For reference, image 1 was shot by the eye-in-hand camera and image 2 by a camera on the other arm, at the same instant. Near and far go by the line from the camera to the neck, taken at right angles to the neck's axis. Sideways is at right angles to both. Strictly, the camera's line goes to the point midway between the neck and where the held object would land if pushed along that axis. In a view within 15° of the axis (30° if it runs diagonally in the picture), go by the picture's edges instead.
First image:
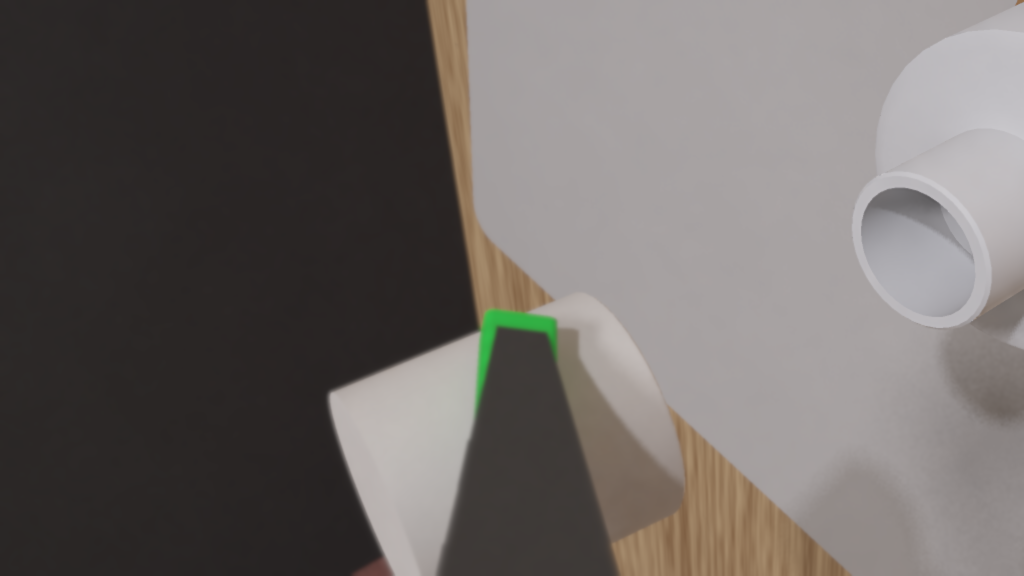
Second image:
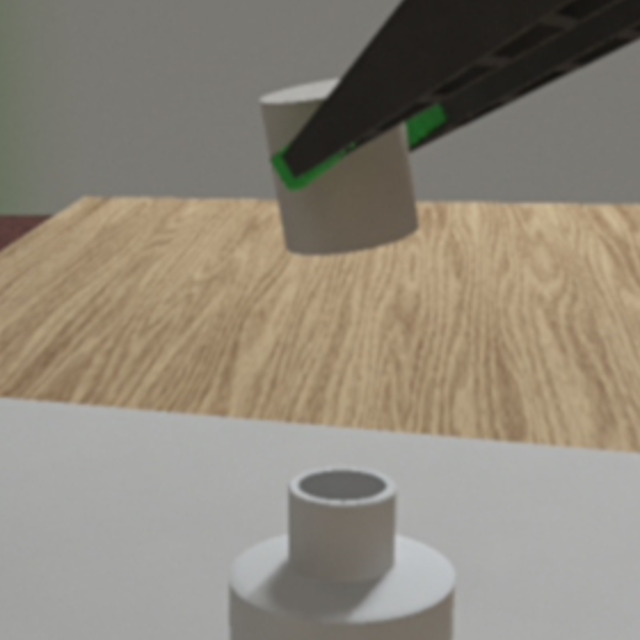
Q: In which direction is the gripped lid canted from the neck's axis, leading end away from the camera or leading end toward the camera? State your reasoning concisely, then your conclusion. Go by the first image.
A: If it were straight, the gripped lid would be seen about 63° from end-on
It's seen about 71° from end-on
Its rear end leans 71 - 63 = 8° away from the camera, so its leading end points toward the camera
=> toward
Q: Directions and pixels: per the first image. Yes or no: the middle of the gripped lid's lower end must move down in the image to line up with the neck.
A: yes
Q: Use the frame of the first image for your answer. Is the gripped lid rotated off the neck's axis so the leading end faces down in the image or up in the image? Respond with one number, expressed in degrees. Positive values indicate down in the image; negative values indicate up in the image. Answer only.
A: 5
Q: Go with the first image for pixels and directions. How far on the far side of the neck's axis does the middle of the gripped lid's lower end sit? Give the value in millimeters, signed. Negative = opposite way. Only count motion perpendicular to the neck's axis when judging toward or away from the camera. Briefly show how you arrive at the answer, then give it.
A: The first image: leading end at (621, 402), neck at (915, 253)
The second image: leading end at (352, 237), neck at (342, 485)
Let g be the gap along the axis, d the offset away from the first image's camera, and s the offset downward in the first image
s ≈ -1.8 mm
In the first image it looks 37.7 mm out along the axis: 0.74 g + 0.67 d = 37.7
In the second image it looks 52.5 mm out along the axis: 0.94 g - 0.24 d - 0.26 s = 52.5
Solving: g = 54.4 mm, d = -3.8 mm
=> -3.8
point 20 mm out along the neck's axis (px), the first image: (815, 309)
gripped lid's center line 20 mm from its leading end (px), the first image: (470, 469)
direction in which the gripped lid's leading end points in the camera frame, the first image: [0.89, -0.36, 0.28]
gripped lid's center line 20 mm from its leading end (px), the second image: (337, 143)
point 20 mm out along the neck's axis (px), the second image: (343, 399)
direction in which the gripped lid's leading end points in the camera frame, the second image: [0.16, 0.92, 0.35]
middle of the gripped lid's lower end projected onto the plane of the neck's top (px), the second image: (349, 478)
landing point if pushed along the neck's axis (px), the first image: (926, 232)
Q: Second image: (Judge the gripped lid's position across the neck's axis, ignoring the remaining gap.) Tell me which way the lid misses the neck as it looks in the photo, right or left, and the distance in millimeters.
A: Right, 1.7 millimeters
